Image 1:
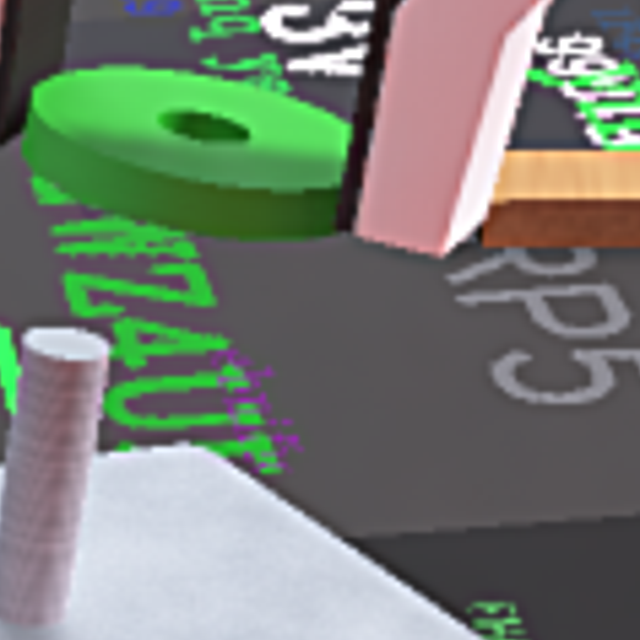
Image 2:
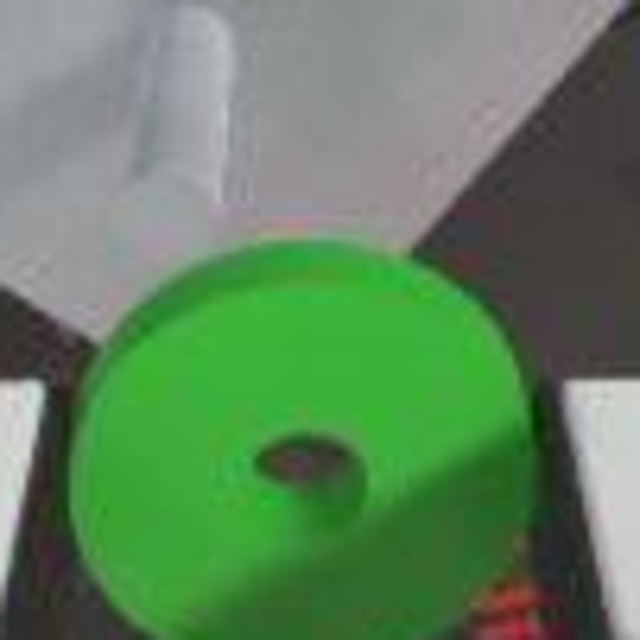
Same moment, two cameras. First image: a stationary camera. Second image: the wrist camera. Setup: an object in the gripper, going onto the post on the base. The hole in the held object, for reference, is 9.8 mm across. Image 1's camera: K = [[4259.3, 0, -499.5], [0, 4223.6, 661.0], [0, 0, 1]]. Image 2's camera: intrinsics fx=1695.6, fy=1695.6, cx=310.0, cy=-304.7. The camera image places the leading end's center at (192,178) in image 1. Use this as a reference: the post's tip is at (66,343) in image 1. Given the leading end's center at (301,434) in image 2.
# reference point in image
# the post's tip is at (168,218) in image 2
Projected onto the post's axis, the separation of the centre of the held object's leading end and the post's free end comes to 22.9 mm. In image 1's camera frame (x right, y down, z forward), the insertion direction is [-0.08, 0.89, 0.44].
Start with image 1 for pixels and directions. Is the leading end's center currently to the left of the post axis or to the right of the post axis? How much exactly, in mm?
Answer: 10.2 mm right
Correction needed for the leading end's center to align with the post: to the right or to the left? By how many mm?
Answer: 10.2 mm left
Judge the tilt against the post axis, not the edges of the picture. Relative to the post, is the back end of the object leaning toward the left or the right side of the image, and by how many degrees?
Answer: Toward the right side, 3 degrees
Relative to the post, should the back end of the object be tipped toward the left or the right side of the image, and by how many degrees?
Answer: Toward the left side, 3 degrees
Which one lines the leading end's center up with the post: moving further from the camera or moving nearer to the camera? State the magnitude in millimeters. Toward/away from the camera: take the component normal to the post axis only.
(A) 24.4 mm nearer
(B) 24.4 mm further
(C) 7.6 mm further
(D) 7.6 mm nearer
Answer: C
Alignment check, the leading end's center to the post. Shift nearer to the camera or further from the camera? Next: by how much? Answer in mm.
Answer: 7.6 mm further
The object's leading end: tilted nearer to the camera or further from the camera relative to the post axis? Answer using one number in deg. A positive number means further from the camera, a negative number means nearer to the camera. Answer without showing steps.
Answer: -1
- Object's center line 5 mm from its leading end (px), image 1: (202,133)
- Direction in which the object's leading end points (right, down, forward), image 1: [-0.13, 0.89, 0.44]
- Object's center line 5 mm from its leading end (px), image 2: (304,480)
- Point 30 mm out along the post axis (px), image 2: (139,457)
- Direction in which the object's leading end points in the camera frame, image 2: [-0.05, -0.28, 0.96]
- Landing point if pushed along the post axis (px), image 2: (300,256)
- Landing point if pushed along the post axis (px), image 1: (158,382)
